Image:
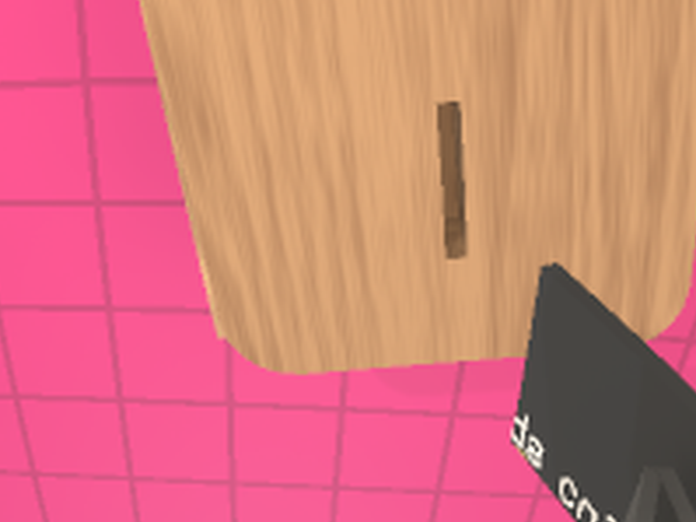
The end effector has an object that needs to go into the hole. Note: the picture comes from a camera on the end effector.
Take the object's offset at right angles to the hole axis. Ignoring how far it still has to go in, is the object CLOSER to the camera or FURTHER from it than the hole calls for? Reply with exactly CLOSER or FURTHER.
FURTHER

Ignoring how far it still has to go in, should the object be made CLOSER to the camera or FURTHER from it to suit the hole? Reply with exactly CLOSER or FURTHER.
CLOSER

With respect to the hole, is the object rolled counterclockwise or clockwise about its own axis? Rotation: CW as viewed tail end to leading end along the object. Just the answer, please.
Clockwise

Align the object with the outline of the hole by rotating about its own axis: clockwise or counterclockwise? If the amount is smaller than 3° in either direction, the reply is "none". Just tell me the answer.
Counterclockwise

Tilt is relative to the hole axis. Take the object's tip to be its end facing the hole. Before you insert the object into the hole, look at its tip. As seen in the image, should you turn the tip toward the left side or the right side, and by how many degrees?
The right side, 22 degrees

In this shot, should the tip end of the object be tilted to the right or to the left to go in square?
It should be tilted to the right.

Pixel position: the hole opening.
(452, 183)

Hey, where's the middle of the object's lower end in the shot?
(532, 357)

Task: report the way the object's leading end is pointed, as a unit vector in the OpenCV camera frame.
[-0.37, -0.64, 0.67]

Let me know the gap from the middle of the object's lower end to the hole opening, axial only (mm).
38 mm

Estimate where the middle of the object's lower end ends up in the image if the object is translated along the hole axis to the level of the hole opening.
(486, 196)

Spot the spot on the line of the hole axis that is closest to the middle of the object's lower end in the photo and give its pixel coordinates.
(489, 342)

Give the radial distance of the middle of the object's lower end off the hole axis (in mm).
5 mm

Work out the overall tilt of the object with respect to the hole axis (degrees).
23°
